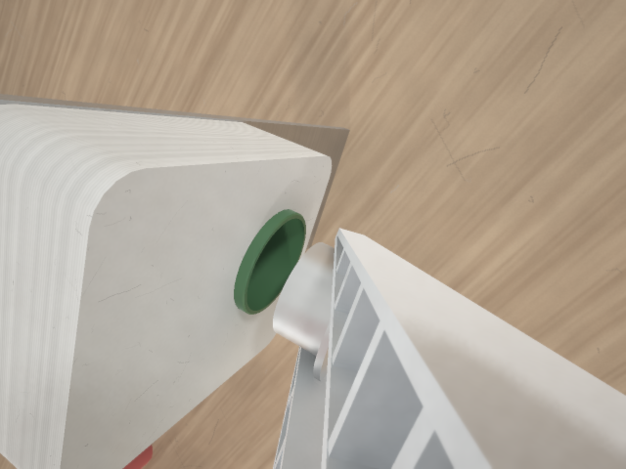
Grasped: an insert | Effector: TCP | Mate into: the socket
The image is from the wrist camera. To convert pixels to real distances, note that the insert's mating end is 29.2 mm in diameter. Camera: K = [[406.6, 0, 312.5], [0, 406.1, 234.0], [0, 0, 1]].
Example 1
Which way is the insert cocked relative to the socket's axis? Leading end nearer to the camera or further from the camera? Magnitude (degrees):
0°
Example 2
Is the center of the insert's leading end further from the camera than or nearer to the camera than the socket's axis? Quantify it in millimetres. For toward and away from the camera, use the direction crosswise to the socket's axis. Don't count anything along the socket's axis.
Further, 3.3 mm
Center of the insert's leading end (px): (301, 287)
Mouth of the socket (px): (277, 265)
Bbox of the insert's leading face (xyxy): [272, 242, 326, 332]
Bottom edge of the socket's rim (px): (253, 310)
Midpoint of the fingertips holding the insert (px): (331, 286)
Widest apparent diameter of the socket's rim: 102 px
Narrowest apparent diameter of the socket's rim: 36 px
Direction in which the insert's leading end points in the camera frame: [-0.86, -0.41, 0.32]
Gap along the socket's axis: 8.5 mm
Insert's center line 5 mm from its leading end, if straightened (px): (316, 295)
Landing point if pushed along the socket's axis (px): (277, 274)
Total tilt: 0°
